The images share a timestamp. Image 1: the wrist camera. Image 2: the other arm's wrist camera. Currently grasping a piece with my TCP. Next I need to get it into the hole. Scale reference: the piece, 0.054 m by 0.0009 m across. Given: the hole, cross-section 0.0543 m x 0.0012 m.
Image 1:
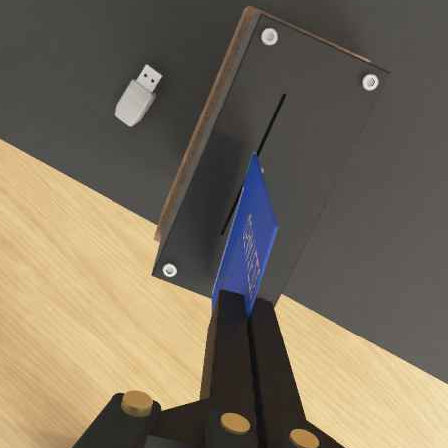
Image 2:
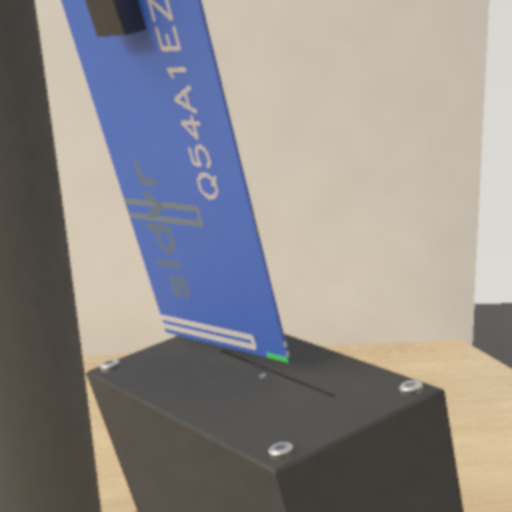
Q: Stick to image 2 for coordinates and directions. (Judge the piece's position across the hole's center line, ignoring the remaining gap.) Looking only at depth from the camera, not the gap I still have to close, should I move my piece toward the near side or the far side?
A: Toward the near side.
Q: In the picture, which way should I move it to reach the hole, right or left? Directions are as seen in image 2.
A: right
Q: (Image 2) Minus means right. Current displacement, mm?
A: 10.7 mm
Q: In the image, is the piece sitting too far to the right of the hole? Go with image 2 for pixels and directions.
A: No
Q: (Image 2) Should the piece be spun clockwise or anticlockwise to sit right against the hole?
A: clockwise
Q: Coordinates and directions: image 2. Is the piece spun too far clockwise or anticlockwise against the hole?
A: anticlockwise
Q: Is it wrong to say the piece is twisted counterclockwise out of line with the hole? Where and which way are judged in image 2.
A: No
